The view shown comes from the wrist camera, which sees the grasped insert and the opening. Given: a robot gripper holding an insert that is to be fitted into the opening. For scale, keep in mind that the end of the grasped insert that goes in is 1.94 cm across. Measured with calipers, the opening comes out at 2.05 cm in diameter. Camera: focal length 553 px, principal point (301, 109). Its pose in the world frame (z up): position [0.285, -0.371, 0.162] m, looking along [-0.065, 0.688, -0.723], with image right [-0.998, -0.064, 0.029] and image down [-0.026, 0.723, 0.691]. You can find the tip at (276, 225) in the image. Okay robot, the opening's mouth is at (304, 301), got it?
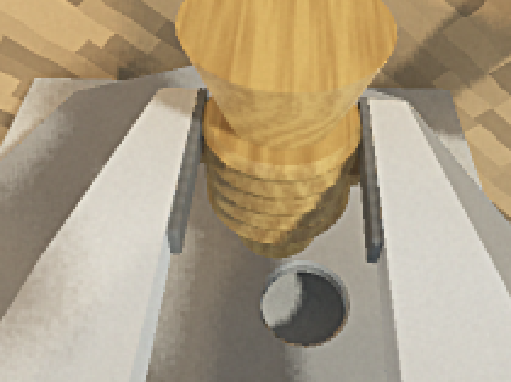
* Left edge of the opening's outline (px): (262, 297)
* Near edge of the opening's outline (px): (301, 343)
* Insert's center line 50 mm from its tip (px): (285, 59)
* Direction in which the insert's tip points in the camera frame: [-0.06, 0.73, 0.68]
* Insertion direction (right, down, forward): [-0.06, 0.72, 0.69]
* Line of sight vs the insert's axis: 35.2°
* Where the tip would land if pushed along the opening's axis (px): (275, 256)
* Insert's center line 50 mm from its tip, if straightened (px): (286, 61)
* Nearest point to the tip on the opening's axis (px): (308, 271)
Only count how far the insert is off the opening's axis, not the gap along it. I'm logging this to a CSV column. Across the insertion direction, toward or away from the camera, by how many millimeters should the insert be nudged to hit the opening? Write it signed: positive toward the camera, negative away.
11.4
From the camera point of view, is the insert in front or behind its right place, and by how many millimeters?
Behind, 11.4 mm
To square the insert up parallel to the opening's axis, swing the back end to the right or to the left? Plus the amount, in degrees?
Right, 0.2°
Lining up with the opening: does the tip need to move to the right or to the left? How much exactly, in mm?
Right, 8.3 mm
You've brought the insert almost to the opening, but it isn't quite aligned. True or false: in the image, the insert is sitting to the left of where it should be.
True
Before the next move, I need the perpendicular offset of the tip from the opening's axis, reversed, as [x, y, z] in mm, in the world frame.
[-7.1, 0.0, 12.2]
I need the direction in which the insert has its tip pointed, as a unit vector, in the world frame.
[0.00, 1.00, 0.01]
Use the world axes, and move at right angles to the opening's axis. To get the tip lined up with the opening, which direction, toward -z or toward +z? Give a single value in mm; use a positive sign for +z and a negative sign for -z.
12.2
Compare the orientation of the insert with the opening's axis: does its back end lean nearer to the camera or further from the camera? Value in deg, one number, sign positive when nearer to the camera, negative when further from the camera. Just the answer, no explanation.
-0.6
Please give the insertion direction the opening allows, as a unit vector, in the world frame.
[0.00, 1.00, 0.00]
